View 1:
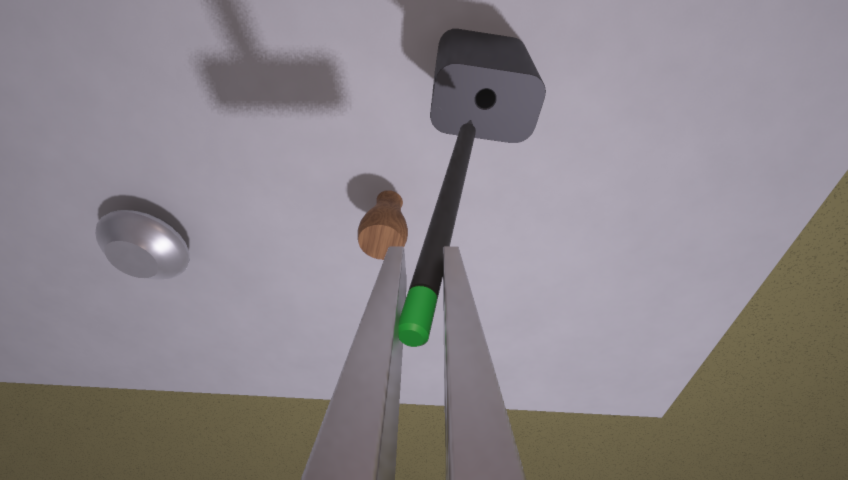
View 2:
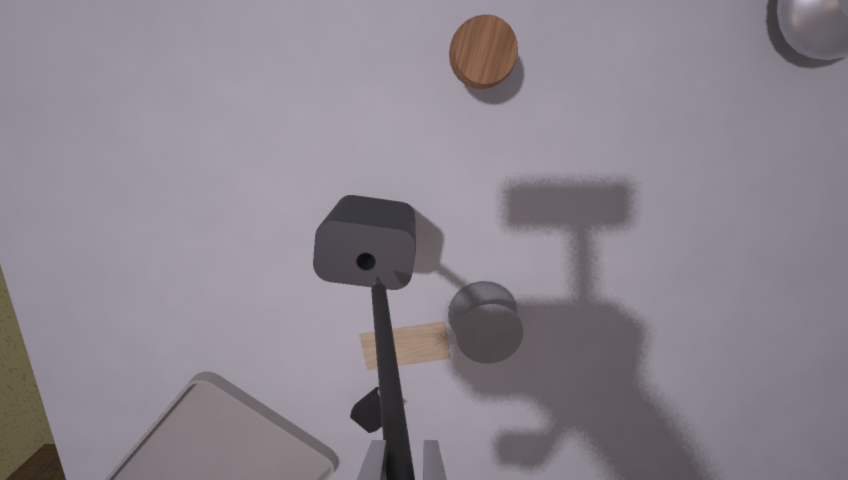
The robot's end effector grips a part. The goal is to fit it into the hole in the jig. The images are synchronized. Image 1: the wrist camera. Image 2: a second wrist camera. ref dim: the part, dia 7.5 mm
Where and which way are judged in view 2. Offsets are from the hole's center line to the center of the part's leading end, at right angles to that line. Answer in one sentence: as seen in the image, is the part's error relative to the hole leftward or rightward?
Its error is rightward.

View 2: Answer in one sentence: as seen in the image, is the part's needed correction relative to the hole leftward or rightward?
Its needed correction is leftward.

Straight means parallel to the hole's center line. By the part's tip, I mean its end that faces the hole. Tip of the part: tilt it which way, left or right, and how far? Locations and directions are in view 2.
8.1° to the right

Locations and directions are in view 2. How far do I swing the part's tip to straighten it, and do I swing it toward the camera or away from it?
1.8°, away from the camera

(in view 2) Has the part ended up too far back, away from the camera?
No
